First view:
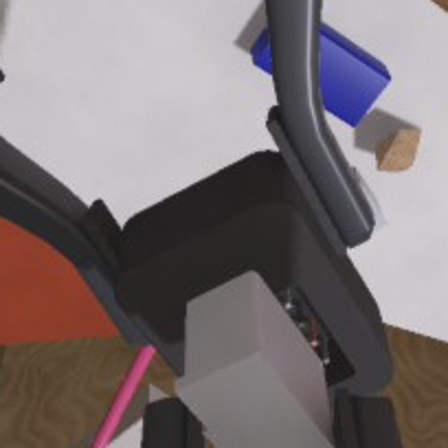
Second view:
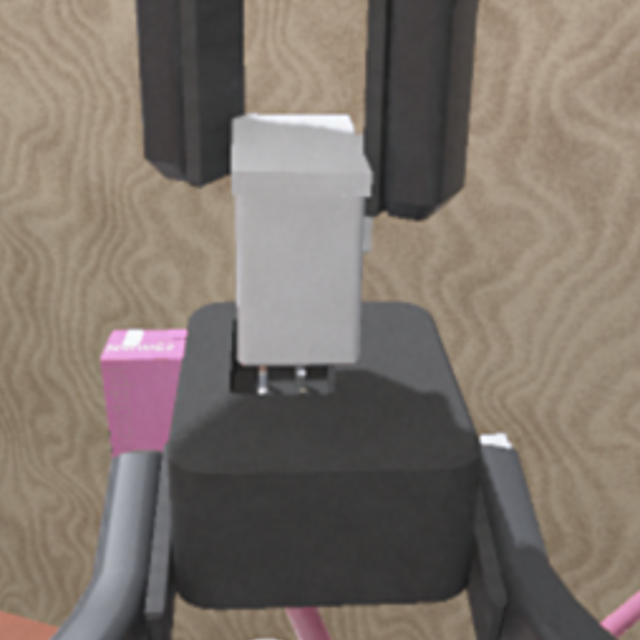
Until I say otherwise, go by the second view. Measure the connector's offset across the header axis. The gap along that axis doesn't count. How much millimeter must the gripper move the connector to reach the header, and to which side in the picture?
1.3 mm to the left
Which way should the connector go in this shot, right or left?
It should go left.
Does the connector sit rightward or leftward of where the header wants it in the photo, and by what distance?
Rightward, 1.3 mm
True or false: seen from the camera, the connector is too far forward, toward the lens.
True
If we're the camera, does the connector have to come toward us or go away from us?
away from us
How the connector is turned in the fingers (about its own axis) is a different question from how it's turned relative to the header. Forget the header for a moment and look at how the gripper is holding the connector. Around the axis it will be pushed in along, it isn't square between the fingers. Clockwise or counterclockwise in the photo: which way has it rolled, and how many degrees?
counterclockwise, 31 degrees
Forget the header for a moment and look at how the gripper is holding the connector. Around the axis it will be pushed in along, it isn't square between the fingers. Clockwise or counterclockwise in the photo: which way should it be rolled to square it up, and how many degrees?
clockwise, 31 degrees
